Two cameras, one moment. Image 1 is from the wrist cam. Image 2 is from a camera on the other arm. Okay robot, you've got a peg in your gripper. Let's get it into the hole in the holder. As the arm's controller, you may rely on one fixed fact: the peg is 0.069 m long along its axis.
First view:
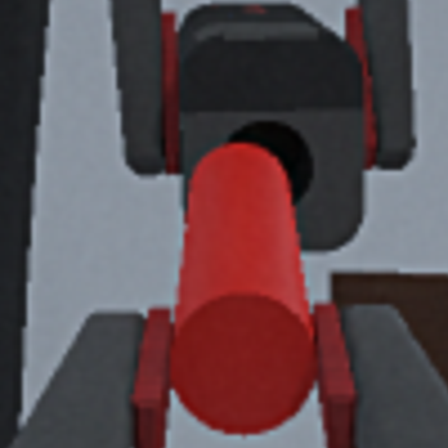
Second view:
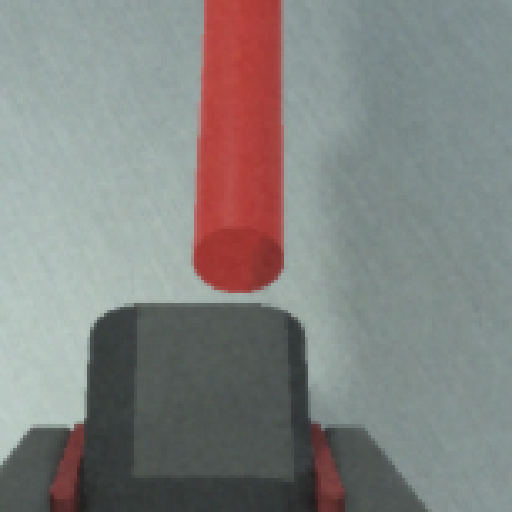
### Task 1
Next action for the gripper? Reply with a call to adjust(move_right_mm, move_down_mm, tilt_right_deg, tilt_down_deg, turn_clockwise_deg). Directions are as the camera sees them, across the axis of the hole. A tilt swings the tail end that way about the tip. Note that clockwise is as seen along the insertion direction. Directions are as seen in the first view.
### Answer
adjust(3.9, 0.0, 2, -2, 0)
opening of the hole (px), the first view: (266, 167)
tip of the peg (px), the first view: (239, 193)
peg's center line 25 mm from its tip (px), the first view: (240, 240)
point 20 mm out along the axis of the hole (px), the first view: (275, 192)
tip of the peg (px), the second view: (238, 261)
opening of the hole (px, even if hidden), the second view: (205, 397)
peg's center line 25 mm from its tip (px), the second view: (241, 122)
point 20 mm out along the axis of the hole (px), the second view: (205, 262)
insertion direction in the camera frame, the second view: [0.00, 0.79, -0.61]
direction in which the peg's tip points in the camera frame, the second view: [-0.03, 0.77, -0.64]
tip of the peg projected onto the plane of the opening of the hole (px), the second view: (241, 397)
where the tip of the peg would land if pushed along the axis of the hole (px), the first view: (233, 168)
